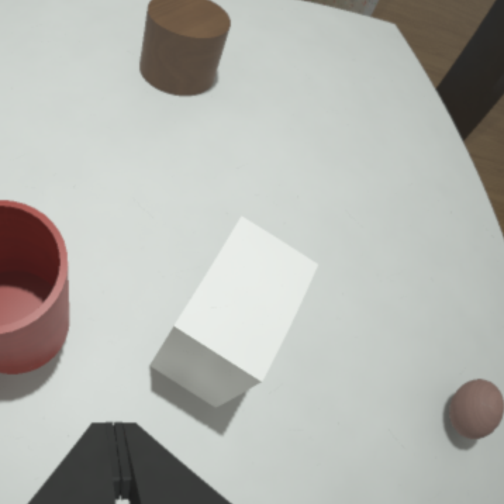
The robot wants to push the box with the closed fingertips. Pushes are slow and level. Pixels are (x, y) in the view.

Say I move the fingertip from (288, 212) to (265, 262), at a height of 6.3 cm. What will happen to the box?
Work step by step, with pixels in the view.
In the view, it goes mostly down.
The center of mass is at (229, 319). Projected to the push's height, it's at (244, 302).
The push's line passes through the center of mass.
Pushing down, through the center of mass, slides it with almost no turn.
Answer: It slides along with almost no turn.
